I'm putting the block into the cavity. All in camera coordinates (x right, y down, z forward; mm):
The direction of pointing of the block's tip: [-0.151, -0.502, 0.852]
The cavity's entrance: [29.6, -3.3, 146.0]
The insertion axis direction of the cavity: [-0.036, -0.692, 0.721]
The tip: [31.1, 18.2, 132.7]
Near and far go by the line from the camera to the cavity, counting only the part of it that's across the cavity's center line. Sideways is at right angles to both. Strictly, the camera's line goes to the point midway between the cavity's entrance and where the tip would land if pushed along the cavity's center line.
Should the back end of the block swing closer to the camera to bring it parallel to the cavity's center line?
No
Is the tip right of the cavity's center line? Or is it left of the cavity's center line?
Left
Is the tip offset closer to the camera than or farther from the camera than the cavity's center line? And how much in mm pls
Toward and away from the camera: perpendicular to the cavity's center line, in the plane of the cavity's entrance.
6.2 mm farther
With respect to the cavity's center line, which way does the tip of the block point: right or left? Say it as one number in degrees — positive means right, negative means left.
-10.5
